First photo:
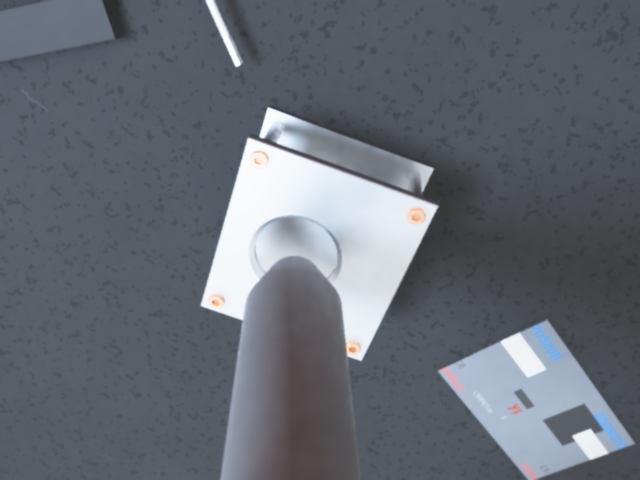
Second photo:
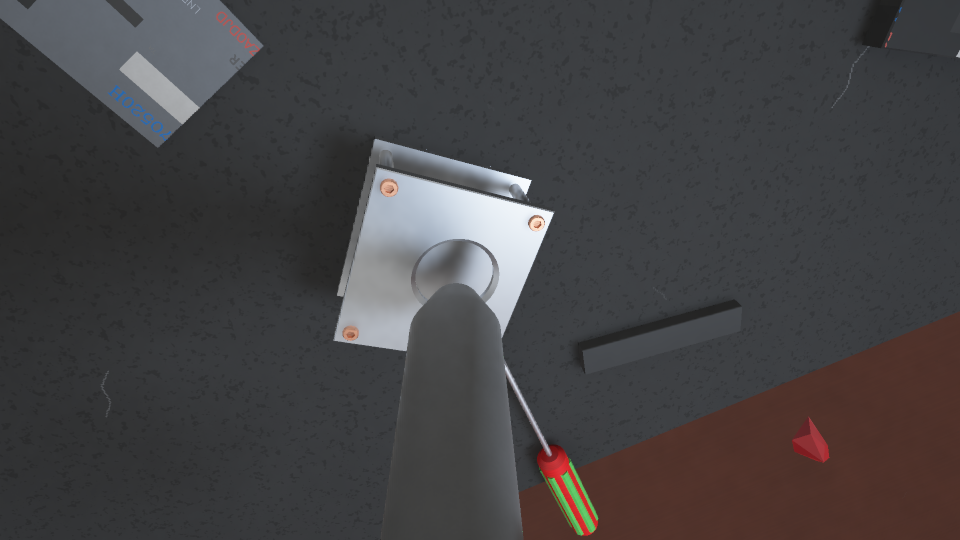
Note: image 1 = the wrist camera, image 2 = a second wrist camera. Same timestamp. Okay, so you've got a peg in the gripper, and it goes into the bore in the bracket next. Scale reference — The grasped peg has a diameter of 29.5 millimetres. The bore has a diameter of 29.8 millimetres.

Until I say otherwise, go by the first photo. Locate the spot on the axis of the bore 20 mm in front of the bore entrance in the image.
[285, 289]
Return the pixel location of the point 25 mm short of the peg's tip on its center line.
[293, 325]
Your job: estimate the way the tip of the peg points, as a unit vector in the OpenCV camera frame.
[-0.03, -0.49, 0.87]
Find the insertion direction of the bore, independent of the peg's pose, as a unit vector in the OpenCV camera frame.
[0.12, -0.48, 0.87]
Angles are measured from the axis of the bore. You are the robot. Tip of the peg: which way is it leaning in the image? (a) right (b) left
b
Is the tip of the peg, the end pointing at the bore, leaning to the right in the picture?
No
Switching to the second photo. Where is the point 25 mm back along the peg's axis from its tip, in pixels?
[455, 348]
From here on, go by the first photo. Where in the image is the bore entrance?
[294, 257]
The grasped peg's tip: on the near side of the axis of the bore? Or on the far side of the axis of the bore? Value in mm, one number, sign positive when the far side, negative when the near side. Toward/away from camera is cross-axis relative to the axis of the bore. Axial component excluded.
-1.7
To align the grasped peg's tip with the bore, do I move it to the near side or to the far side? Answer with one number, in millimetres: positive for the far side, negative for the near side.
1.7
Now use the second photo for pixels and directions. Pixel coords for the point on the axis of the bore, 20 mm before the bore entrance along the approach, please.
[464, 308]
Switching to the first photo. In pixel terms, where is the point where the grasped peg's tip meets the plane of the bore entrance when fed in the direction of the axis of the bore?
[300, 254]
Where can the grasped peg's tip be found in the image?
[294, 278]
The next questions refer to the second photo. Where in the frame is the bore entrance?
[455, 278]
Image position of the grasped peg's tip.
[455, 304]
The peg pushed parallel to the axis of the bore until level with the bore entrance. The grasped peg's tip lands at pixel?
[450, 282]
